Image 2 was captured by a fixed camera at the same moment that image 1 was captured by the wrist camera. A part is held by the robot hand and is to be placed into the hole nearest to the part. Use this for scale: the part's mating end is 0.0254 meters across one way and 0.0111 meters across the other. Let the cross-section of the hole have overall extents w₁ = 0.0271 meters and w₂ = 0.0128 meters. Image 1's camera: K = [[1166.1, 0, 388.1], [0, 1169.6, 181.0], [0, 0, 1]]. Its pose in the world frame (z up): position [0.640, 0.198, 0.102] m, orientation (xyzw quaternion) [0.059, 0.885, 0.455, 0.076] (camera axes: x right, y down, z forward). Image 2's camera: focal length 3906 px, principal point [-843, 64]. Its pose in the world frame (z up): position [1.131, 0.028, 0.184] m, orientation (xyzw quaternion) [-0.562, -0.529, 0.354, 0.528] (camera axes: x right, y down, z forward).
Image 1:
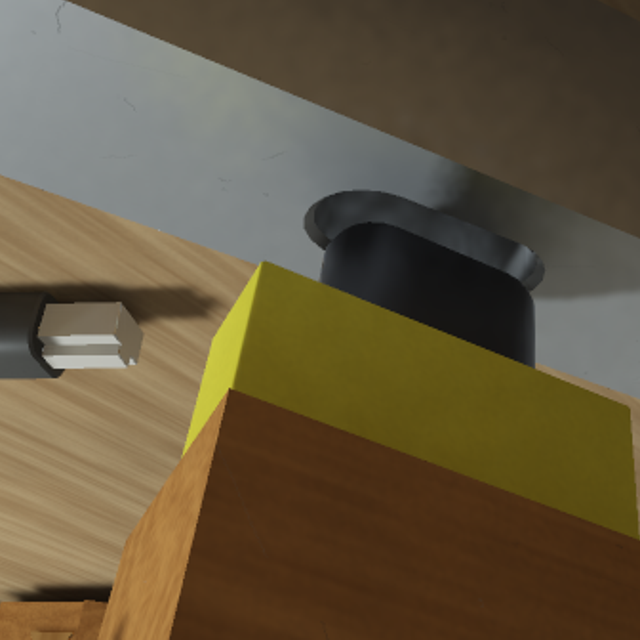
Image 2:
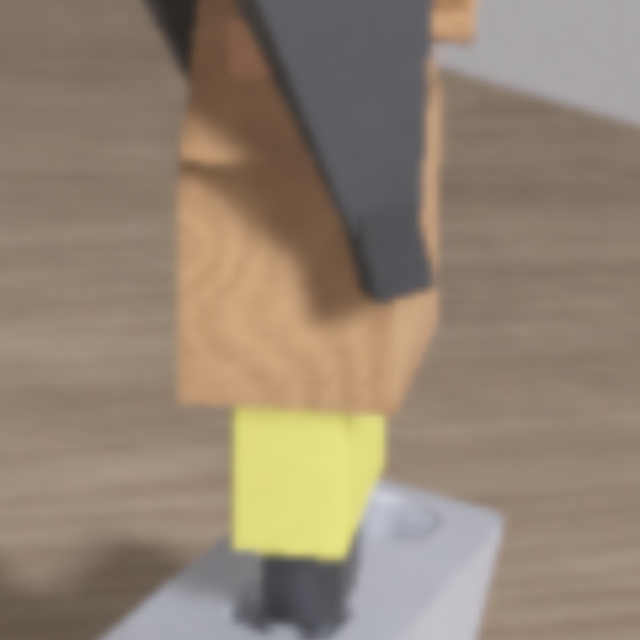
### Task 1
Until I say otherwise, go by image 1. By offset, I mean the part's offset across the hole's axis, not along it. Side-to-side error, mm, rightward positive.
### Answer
0.8 mm
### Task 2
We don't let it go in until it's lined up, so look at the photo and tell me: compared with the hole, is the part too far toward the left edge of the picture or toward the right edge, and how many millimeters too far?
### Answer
Toward the right edge, 0.8 mm
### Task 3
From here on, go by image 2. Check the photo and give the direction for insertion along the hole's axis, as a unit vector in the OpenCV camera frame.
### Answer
[-0.16, 0.97, 0.19]
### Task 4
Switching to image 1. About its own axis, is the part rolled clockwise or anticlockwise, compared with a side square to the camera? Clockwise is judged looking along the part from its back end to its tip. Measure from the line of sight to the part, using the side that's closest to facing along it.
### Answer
Clockwise
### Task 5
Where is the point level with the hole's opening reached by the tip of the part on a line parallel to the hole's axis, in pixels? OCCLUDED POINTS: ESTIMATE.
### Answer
[432, 263]
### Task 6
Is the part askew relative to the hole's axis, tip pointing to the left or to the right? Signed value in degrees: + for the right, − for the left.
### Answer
1
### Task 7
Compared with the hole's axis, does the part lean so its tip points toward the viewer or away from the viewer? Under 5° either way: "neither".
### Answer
Away
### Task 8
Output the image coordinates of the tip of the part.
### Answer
[431, 278]
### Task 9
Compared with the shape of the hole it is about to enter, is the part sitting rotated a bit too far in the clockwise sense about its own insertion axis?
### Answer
No
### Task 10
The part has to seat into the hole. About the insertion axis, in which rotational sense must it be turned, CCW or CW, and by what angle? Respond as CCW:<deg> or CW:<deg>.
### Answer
CW:4
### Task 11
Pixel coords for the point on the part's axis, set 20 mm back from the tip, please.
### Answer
[418, 424]
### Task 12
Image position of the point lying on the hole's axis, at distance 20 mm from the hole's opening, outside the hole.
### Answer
[414, 416]
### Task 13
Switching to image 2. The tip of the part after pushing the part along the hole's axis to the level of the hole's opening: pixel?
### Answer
[306, 611]
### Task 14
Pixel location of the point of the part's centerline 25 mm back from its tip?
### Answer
[310, 425]
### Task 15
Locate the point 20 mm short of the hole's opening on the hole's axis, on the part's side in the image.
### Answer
[320, 473]
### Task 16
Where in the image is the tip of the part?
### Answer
[309, 598]
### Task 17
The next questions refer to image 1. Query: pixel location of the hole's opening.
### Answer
[426, 249]
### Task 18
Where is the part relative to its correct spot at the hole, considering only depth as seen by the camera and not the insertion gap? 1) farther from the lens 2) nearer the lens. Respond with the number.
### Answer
1
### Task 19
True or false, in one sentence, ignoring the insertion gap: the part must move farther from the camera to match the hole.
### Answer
False, it must not move farther from the camera.
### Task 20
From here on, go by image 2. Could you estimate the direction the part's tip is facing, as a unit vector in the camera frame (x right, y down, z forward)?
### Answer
[0.06, 0.98, 0.21]
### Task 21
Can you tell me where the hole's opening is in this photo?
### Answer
[288, 610]
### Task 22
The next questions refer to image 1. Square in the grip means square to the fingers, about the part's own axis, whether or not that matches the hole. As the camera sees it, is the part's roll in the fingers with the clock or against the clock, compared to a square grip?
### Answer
with the clock
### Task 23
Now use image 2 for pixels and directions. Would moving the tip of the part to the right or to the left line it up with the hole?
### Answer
Left
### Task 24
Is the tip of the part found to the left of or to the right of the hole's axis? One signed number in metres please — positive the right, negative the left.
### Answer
0.0023
